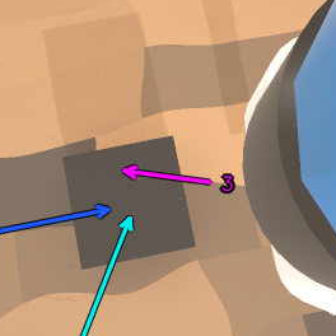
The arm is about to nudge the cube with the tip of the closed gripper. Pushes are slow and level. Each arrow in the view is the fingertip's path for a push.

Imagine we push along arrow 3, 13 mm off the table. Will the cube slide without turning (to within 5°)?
No
